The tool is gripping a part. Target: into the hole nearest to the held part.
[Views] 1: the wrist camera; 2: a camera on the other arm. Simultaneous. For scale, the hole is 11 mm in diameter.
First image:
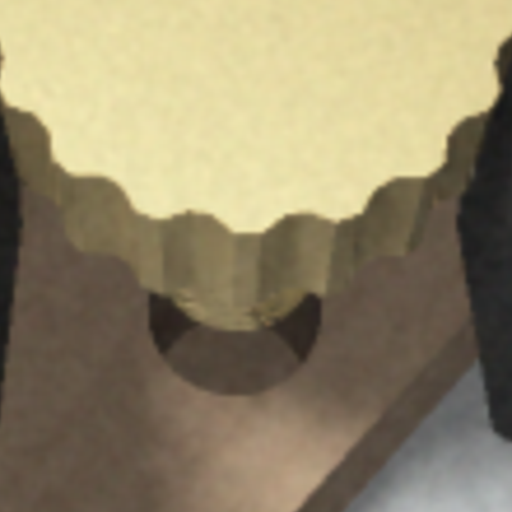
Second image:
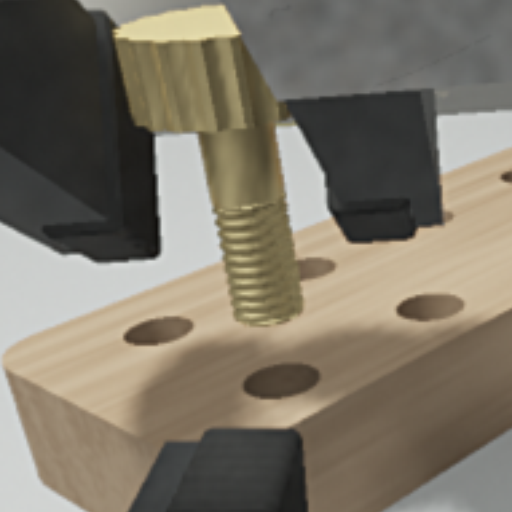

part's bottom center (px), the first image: [236, 253]
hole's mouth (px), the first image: [234, 310]
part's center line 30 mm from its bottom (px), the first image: [245, 41]
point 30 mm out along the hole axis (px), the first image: [242, 127]
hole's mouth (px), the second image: [281, 380]
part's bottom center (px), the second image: [269, 312]
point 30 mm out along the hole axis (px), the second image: [243, 169]
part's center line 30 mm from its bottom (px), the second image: [228, 85]
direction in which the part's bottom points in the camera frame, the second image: [0.07, 0.86, 0.51]
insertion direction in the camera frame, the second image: [0.07, 0.86, 0.51]
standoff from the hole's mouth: 10.2 mm
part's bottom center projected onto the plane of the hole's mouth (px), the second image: [281, 379]
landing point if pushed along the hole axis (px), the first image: [234, 306]
